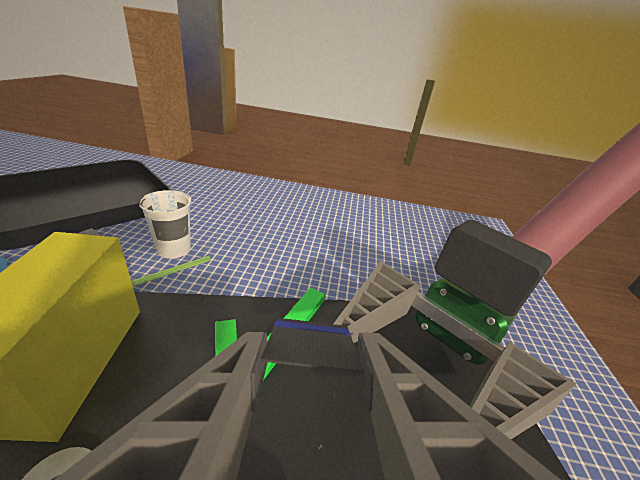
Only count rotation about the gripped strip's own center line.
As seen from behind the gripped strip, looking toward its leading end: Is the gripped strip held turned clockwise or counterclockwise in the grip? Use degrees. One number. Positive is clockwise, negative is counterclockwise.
7
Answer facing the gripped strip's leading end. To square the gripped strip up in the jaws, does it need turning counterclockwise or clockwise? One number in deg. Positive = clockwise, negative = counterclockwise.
7
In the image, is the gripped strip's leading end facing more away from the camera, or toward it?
Away
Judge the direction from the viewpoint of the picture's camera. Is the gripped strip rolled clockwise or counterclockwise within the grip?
Clockwise
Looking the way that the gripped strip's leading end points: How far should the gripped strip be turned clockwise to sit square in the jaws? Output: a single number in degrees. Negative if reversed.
-7
